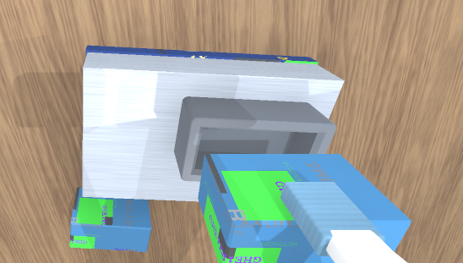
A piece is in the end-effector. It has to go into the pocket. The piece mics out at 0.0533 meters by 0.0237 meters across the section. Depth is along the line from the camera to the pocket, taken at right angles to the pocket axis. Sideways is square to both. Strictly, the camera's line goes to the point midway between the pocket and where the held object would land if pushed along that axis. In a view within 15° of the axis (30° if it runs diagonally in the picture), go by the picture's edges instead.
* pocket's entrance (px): [255, 154]
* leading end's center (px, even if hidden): [264, 175]
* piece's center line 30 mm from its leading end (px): [310, 246]
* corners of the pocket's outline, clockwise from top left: [204, 130], [320, 135], [303, 176], [195, 172]
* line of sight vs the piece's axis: 50°
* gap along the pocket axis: 18.3 mm
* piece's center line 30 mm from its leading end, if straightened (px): [310, 246]
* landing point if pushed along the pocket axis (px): [246, 146]
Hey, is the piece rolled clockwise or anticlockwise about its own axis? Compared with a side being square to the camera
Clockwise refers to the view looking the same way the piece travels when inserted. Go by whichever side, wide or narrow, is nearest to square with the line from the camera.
clockwise
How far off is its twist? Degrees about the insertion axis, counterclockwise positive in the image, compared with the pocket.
+3
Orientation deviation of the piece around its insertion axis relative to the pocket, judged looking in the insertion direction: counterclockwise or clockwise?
counterclockwise
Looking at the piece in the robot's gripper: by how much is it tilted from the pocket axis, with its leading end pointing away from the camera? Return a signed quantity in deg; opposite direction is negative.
0
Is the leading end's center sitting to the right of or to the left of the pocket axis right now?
left
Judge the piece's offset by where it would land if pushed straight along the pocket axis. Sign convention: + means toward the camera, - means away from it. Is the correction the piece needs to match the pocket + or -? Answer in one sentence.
The correction is -.
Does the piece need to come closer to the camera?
No.
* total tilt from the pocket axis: 0°
